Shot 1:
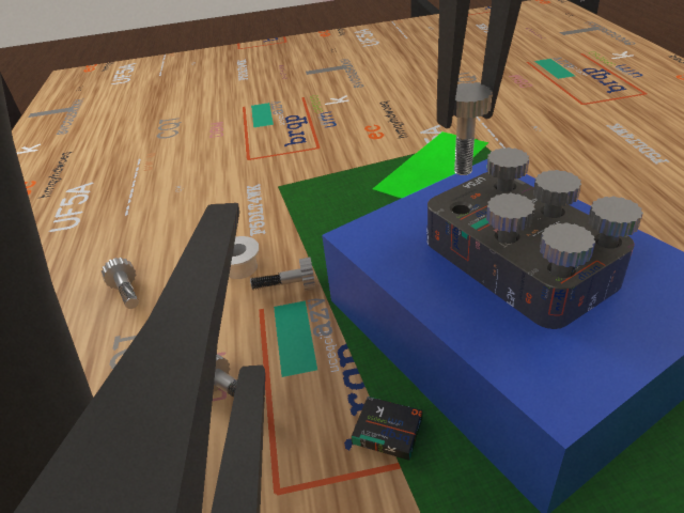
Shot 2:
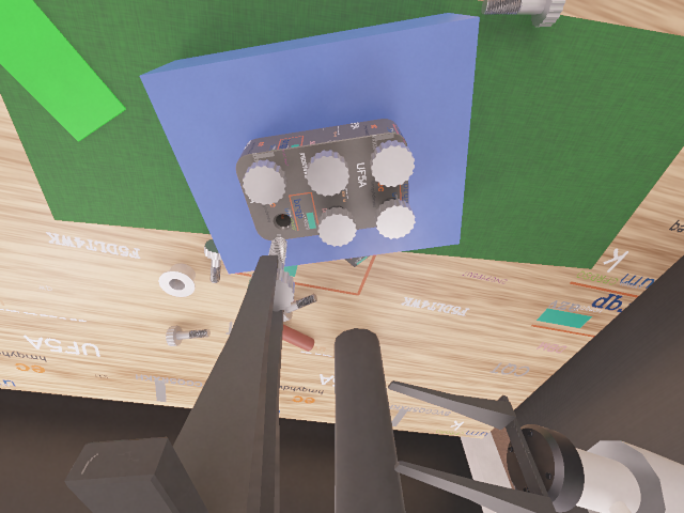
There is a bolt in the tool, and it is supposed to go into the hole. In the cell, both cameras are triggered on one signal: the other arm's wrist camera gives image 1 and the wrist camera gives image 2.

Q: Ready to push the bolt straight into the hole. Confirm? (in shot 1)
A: Yes. It's lined up and straight, so slide it straight in.
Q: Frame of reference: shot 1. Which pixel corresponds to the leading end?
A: (463, 171)
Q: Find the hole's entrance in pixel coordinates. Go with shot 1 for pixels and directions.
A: (461, 207)
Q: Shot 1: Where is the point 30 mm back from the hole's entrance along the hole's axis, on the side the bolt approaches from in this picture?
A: (463, 162)
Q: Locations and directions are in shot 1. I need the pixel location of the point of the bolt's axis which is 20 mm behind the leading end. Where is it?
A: (465, 139)
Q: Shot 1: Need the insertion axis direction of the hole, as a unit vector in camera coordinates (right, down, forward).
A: [0.09, 0.77, 0.63]
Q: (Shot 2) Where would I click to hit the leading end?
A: (279, 243)
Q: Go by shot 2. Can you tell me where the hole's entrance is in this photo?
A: (283, 221)
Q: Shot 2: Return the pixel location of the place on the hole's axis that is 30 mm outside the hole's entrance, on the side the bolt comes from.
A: (278, 248)
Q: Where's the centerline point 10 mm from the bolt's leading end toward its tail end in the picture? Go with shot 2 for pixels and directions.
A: (277, 252)
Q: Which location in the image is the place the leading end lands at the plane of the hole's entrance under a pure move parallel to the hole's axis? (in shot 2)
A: (283, 221)
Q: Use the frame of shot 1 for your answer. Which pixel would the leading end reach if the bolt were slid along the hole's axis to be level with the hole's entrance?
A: (461, 207)
